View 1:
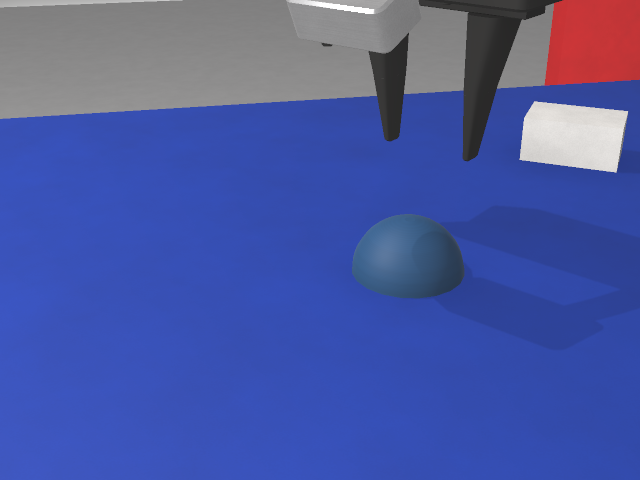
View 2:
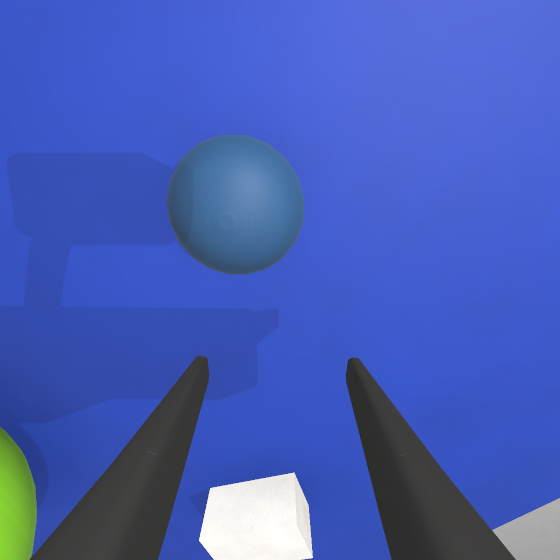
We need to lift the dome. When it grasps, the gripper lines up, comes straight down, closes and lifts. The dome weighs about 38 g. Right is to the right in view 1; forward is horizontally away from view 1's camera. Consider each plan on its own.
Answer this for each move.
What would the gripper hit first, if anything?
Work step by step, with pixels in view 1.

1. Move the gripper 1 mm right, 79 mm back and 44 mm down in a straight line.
Path of the gripper's tip: [429, 148] to [444, 281]
Height above the table: 54 mm to 9 mm
After 55 mm, a finger hits the dome at [396, 215].
Answer: The dome

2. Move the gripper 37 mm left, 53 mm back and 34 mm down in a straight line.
Path of the gripper's tip: [429, 148] to [369, 241]
Height above the table: 54 mm to 20 mm
After 52 mm, a finger hits the dome at [422, 227].
Answer: The dome
